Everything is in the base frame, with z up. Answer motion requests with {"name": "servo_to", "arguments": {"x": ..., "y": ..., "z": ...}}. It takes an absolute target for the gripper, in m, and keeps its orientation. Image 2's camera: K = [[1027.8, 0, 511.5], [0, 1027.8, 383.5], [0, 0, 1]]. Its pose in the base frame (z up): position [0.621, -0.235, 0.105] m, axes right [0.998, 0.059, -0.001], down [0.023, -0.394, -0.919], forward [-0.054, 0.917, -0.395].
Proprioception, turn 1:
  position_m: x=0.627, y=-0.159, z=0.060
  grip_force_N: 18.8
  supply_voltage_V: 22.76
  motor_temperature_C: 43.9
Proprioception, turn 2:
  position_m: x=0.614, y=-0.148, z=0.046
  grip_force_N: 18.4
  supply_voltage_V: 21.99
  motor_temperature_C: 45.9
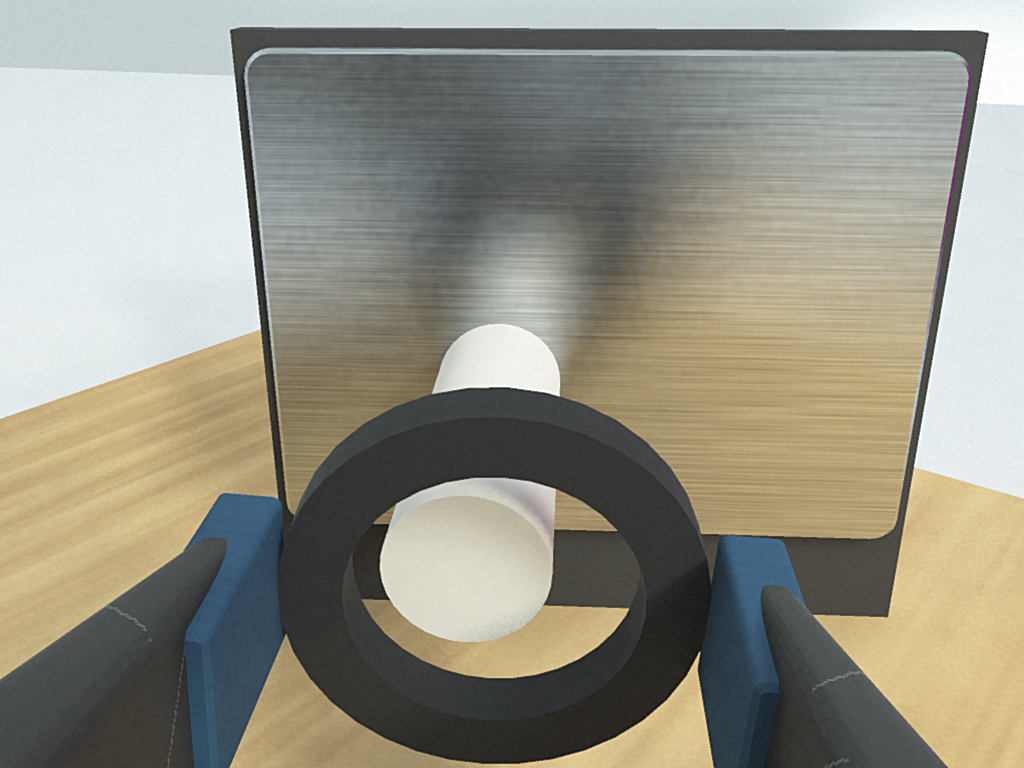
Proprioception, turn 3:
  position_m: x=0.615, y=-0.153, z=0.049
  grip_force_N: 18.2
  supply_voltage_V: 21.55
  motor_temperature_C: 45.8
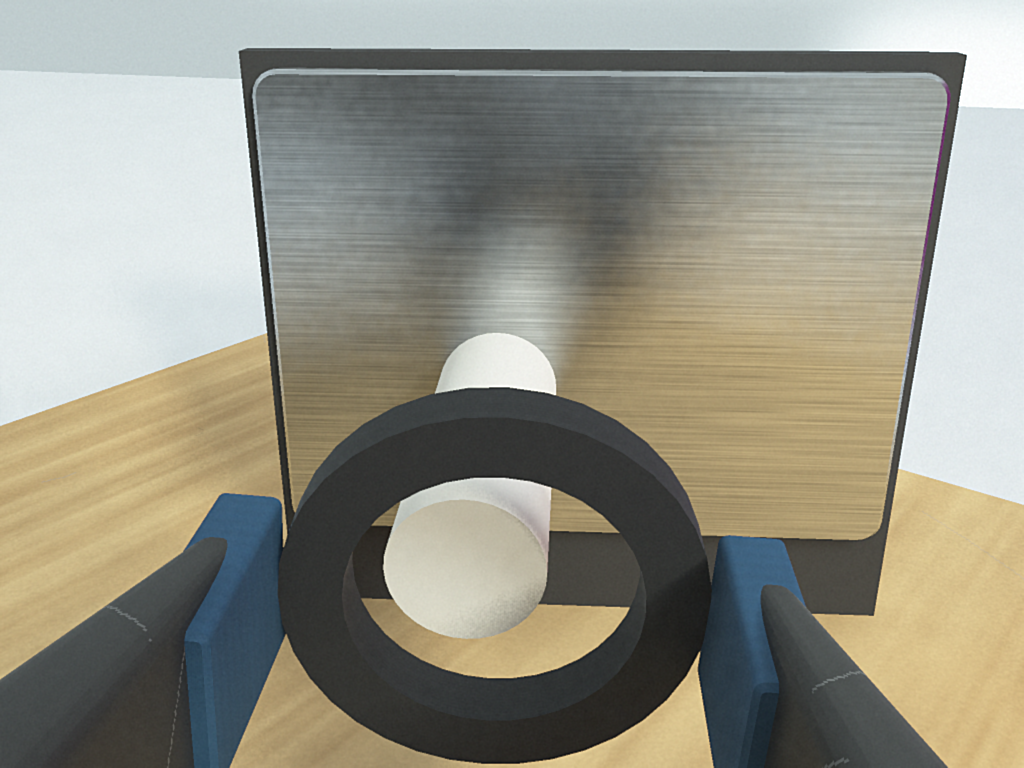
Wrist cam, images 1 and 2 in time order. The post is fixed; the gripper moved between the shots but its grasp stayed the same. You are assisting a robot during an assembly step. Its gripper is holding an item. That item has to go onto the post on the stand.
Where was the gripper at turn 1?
x=0.627, y=-0.159, z=0.060
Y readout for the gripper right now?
-0.153 m
